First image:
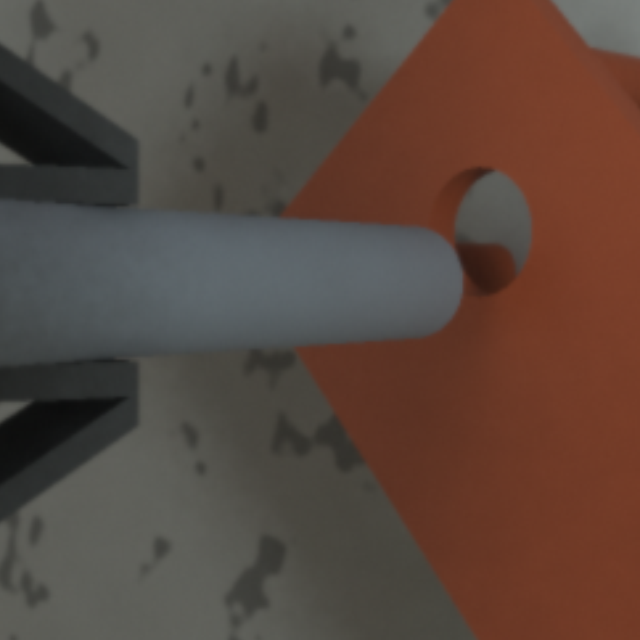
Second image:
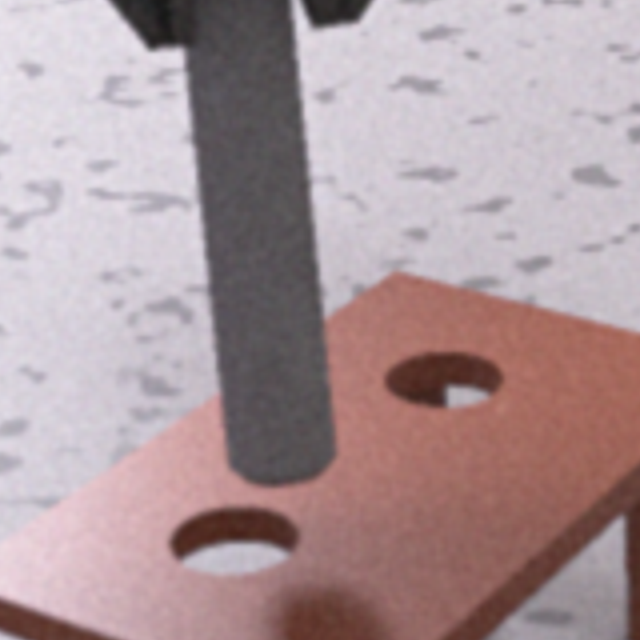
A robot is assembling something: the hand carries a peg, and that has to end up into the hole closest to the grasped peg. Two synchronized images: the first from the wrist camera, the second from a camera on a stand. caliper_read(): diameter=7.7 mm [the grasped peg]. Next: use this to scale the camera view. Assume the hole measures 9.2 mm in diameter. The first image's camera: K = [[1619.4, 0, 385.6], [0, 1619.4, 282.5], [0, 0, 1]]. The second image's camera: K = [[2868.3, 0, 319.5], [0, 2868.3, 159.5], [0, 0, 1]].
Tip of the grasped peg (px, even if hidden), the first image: (419, 282)
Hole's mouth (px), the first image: (478, 232)
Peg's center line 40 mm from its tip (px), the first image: (35, 282)
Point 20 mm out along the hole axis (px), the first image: (283, 224)
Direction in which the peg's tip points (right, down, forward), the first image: [0.47, 0.00, 0.88]
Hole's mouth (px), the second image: (234, 539)
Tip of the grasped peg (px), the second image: (284, 474)
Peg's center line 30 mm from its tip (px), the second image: (240, 47)
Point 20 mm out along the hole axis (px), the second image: (216, 281)
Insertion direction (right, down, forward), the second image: [0.05, 0.92, 0.40]
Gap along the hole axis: 5.2 mm
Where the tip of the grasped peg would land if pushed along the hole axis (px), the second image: (288, 539)
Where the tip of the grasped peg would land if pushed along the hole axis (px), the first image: (465, 282)
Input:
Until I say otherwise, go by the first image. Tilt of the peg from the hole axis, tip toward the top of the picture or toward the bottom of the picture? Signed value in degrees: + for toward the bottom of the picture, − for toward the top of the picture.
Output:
0
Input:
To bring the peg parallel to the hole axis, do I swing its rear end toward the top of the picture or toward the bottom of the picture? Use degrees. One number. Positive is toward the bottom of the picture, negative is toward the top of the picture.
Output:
0
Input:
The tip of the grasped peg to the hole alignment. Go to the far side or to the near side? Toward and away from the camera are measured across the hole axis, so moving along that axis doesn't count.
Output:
Near side
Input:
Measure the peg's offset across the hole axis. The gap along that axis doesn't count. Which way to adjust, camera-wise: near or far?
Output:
Near.
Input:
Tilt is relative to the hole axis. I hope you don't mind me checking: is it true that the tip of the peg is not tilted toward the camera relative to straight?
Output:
Yes
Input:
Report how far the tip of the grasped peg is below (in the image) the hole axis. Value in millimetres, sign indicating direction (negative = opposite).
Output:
3.6
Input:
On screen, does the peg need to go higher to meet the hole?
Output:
Yes
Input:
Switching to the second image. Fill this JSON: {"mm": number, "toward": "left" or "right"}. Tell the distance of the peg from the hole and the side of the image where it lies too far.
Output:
{"mm": 3.7, "toward": "right"}
